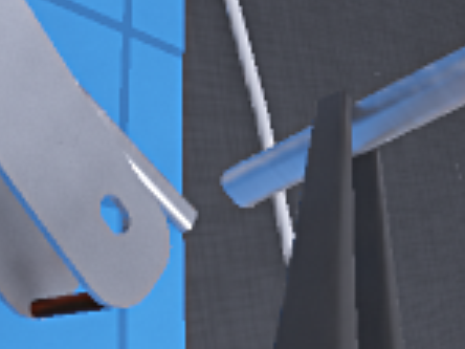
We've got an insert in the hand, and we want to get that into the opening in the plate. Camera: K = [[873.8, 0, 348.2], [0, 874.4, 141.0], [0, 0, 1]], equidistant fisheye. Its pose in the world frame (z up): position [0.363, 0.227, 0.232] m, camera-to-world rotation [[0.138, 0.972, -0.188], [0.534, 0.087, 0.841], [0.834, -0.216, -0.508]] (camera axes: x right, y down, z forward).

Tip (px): (237, 188)
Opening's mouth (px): (115, 214)
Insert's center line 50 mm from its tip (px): (424, 96)
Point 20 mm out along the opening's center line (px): (175, 199)
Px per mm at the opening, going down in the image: 4.2
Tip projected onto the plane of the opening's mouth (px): (117, 217)
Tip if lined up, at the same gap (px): (235, 185)

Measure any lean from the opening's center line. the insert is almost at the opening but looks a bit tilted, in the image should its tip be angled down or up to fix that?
its tip should be angled up.

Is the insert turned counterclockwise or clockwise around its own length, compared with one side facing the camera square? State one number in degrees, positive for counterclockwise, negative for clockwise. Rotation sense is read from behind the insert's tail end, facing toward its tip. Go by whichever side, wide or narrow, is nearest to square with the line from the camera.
+23

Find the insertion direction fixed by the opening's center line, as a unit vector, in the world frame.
[0.00, 0.00, -1.00]

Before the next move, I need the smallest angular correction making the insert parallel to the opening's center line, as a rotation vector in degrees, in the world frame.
[-7, 8, 0]

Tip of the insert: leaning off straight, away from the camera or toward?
Away

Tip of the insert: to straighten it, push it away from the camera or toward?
Toward
